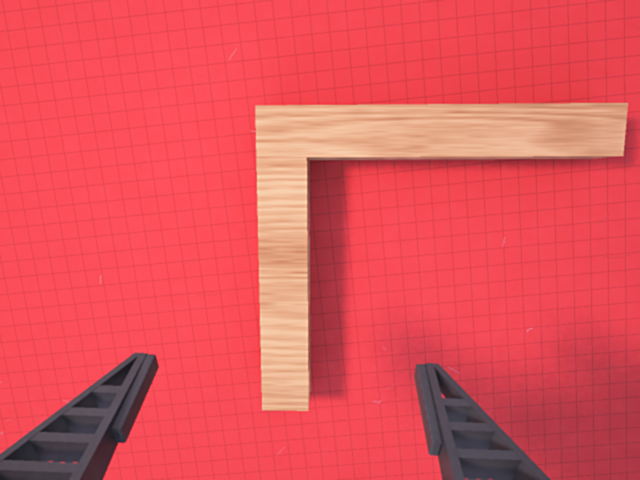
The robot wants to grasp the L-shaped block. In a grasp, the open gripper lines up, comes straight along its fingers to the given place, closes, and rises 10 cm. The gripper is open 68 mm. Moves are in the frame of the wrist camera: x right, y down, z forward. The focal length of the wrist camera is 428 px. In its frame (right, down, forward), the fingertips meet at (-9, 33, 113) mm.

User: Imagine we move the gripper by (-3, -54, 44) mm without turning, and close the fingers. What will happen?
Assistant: The fingers miss it, and close on air.

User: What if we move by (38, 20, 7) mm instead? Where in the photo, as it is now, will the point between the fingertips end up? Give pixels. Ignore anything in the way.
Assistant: (423, 429)
